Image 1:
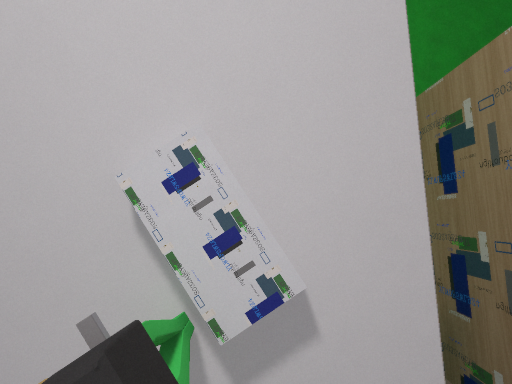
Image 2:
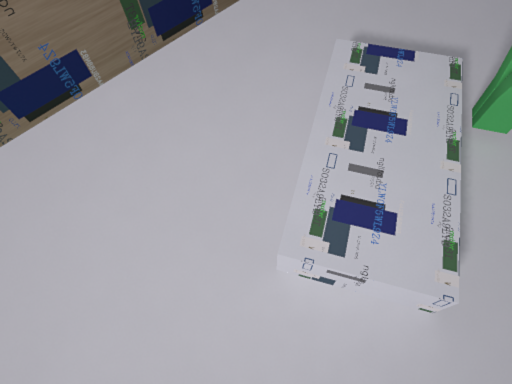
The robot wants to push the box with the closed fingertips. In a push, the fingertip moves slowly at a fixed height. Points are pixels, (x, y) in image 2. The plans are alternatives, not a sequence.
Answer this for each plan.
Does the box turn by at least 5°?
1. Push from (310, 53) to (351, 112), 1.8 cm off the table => Yes
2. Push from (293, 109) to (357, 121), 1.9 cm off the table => Yes
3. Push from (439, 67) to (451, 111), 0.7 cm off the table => Yes
